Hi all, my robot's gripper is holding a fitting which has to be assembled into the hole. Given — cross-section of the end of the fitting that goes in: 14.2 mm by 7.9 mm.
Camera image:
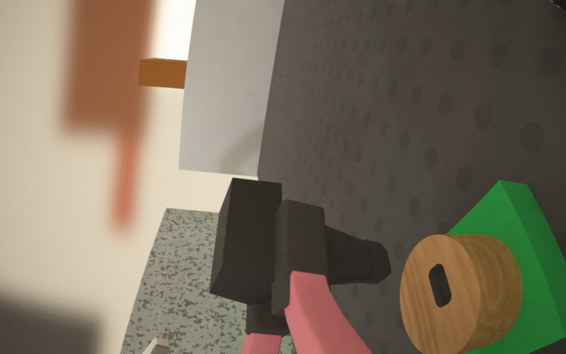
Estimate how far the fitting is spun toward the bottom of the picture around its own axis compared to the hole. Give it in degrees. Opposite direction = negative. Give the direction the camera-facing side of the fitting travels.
-2
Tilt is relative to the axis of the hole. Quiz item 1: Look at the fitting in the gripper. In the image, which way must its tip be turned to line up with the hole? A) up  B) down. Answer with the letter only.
A
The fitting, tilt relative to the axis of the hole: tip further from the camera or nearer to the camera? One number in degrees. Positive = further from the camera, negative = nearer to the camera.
7
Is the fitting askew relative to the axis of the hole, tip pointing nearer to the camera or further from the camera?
Further
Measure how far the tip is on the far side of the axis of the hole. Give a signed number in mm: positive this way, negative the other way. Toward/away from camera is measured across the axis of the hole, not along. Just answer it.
0.4
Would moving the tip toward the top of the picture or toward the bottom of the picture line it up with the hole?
Down
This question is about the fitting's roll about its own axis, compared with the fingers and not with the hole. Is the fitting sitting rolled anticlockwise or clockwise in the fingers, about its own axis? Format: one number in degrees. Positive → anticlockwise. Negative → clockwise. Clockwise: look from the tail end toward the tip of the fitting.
2
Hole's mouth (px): [439, 285]
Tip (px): [384, 264]
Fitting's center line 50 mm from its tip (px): [239, 239]
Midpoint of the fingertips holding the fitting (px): [282, 232]
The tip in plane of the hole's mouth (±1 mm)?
No
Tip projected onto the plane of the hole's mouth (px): [438, 261]
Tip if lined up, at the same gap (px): [385, 290]
